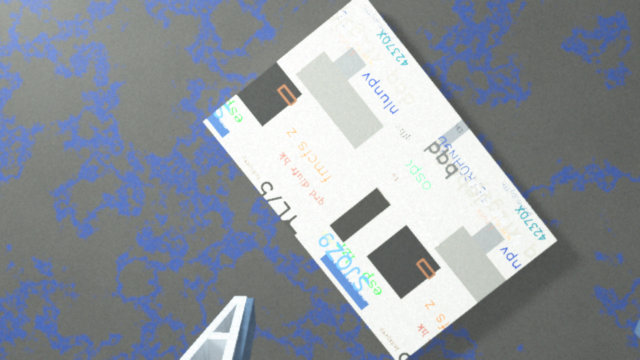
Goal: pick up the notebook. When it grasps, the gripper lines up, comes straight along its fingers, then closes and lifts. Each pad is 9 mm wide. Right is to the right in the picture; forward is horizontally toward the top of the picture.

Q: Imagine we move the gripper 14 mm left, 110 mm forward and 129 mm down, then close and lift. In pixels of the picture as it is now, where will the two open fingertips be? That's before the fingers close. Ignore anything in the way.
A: [262, 7] and [445, 10]

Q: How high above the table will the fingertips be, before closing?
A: 7 mm

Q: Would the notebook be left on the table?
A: Yes.
